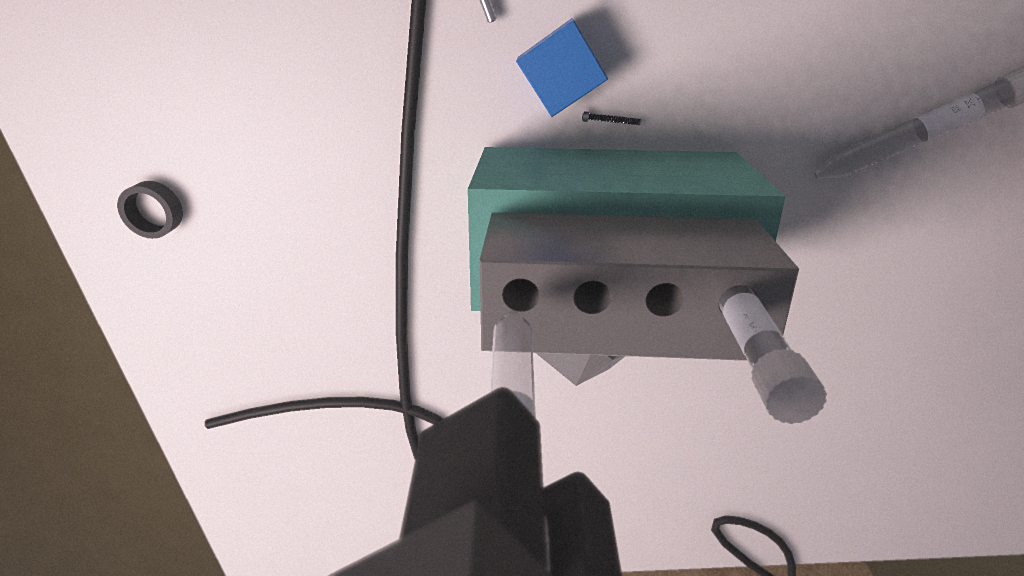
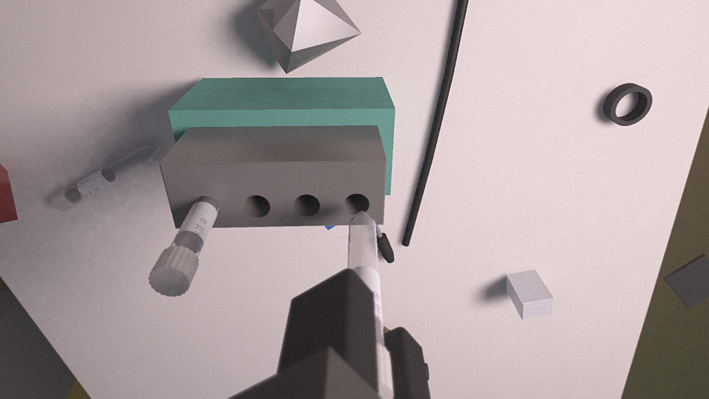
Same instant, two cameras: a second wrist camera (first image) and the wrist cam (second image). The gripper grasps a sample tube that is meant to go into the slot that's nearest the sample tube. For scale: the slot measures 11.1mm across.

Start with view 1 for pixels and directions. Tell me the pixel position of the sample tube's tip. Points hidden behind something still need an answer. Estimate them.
[513, 314]
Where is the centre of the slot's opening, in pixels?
[520, 295]
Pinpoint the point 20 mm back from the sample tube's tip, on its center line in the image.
[512, 354]
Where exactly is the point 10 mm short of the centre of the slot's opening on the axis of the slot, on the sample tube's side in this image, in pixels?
[519, 311]
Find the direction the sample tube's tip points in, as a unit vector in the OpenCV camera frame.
[0.01, -0.48, 0.88]
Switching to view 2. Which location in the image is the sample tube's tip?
[361, 213]
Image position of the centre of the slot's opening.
[356, 204]
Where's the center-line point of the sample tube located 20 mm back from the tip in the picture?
[362, 241]
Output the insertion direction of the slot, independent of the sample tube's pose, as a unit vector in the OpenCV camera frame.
[-0.04, -0.50, 0.86]
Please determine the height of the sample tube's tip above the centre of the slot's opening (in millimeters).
9
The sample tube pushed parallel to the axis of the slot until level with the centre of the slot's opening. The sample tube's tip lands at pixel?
[360, 202]
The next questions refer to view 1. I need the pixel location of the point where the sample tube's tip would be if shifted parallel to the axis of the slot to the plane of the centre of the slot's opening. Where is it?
[514, 299]
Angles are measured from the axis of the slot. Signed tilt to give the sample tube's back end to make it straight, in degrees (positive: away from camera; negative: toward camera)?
-2°
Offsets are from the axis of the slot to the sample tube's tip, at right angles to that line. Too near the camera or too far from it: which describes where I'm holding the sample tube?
Too far from it.
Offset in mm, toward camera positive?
-1 mm
